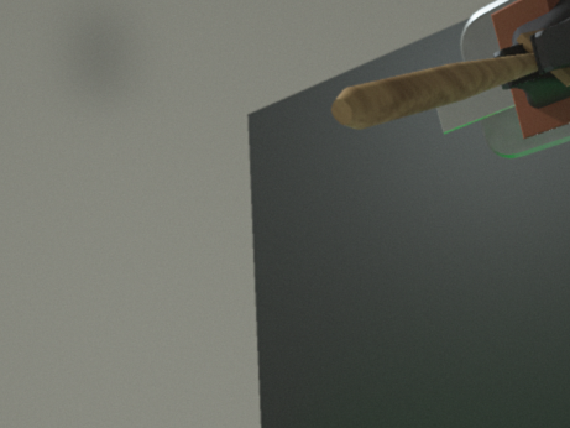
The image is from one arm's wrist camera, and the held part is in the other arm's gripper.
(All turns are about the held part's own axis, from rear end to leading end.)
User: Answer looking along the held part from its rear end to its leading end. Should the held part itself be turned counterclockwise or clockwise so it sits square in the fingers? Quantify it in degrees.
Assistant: Counterclockwise, 30°

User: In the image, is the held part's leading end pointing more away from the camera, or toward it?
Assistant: Toward

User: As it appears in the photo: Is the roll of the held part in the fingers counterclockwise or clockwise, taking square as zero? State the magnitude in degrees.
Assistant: Counterclockwise, 30°
